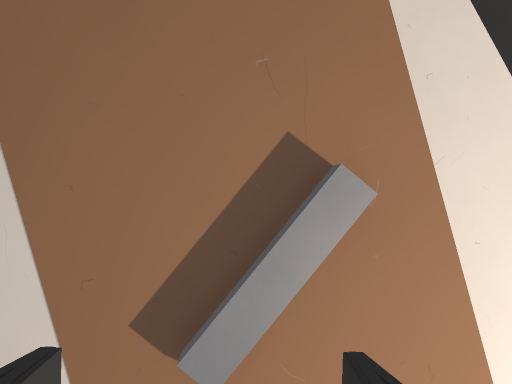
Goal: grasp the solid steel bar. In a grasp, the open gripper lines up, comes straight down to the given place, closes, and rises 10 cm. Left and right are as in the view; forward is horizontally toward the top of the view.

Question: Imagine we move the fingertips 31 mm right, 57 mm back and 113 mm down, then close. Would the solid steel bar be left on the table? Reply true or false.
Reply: true
